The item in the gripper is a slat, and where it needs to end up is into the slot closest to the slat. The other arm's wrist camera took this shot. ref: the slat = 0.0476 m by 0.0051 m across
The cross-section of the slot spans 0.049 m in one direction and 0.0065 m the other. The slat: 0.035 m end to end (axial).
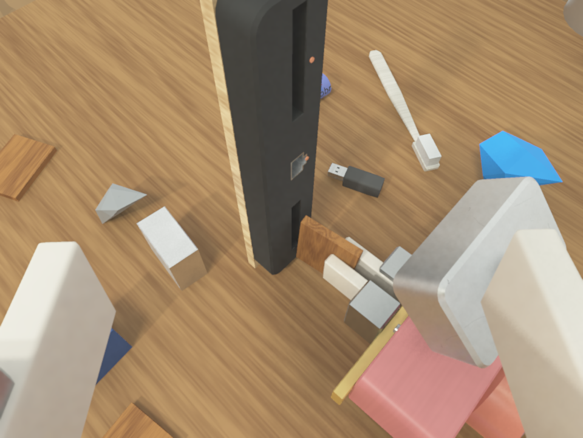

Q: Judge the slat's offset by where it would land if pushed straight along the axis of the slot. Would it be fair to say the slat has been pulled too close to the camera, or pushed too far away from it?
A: pushed

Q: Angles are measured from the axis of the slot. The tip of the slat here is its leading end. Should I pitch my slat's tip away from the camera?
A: Yes.

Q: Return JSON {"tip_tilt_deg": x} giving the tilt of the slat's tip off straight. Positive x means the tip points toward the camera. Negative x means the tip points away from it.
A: {"tip_tilt_deg": 7.1}

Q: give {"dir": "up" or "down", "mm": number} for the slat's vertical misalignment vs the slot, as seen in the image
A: {"dir": "down", "mm": 2.9}

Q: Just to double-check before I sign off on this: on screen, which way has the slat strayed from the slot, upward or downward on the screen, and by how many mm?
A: Downward, 2.9 mm

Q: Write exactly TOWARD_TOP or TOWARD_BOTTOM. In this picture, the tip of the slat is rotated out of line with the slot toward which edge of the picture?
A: TOWARD_BOTTOM

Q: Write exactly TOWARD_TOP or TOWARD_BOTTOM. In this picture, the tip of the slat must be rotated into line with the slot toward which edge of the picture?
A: TOWARD_TOP

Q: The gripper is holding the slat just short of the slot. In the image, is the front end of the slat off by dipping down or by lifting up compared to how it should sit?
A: down
